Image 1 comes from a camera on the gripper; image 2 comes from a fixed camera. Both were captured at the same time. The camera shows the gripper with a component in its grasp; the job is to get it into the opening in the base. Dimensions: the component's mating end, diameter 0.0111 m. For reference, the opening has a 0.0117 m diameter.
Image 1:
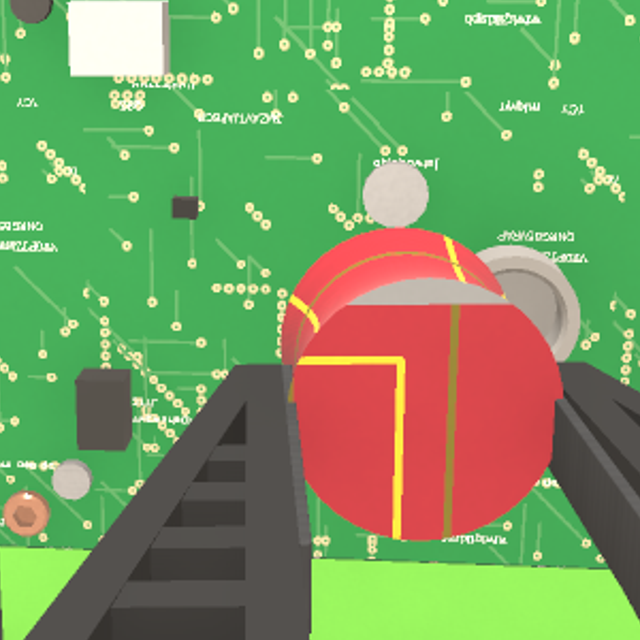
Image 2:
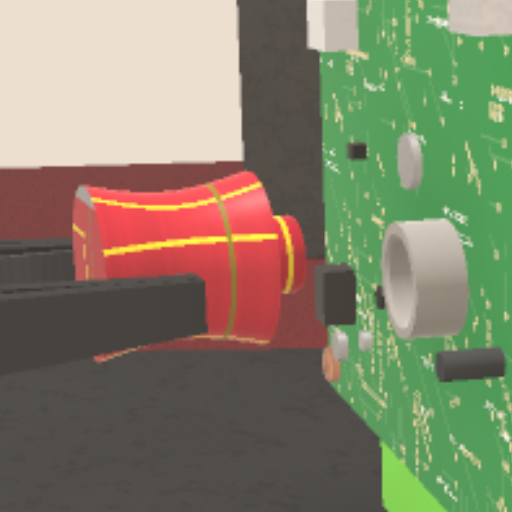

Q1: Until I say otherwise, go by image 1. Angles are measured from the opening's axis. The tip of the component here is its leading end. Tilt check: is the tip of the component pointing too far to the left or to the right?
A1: left

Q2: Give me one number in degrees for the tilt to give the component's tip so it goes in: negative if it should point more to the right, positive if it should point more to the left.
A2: -5°

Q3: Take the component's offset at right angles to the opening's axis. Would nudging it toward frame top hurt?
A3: Yes

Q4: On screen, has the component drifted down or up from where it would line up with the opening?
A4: Up

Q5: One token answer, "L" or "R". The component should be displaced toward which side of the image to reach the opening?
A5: R
